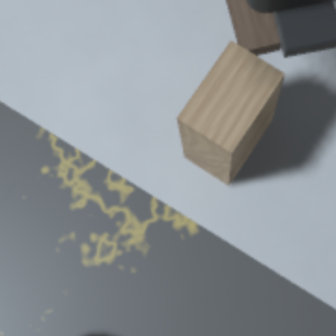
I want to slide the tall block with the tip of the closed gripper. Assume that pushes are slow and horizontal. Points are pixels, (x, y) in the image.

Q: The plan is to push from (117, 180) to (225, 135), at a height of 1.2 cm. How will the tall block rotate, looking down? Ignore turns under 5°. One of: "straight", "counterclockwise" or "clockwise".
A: straight

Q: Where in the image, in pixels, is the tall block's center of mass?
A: (229, 119)
